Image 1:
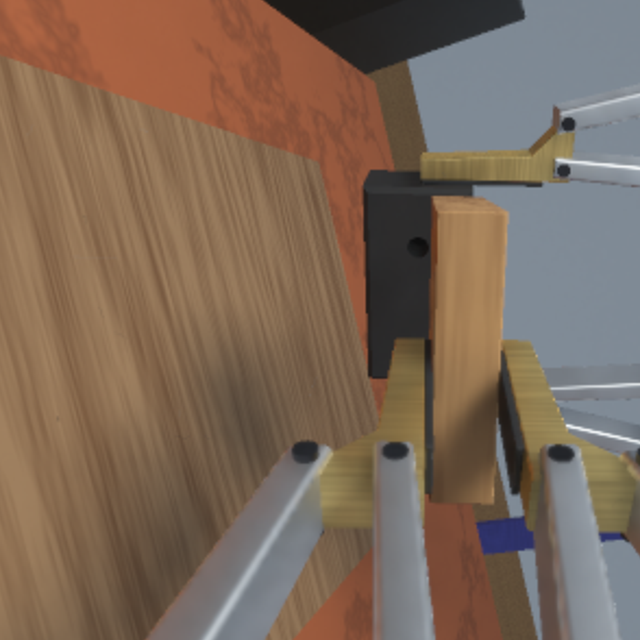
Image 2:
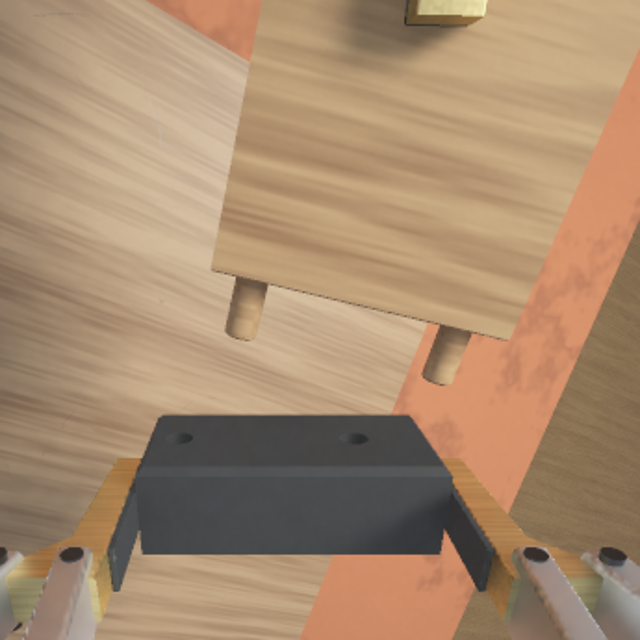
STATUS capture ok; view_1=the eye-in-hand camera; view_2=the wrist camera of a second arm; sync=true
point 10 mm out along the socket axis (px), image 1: (416, 319)
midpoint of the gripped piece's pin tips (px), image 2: (339, 358)
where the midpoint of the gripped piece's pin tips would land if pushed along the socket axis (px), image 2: (332, 458)

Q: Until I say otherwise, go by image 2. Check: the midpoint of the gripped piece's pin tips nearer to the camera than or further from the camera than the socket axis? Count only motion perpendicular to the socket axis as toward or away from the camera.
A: nearer
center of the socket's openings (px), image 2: (266, 438)
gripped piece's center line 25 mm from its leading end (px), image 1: (455, 313)
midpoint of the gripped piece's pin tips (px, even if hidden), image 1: (451, 297)

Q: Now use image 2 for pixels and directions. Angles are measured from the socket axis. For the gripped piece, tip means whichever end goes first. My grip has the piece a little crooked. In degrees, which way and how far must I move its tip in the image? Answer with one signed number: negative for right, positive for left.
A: -13°
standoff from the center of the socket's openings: 26 mm
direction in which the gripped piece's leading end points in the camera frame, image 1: [0.00, -0.27, 0.96]

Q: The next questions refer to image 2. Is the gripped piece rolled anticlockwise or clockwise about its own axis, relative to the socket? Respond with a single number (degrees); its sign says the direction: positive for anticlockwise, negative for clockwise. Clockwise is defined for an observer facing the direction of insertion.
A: 0
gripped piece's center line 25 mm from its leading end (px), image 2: (373, 248)
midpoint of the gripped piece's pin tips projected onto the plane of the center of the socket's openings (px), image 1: (452, 268)
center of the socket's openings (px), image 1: (417, 308)
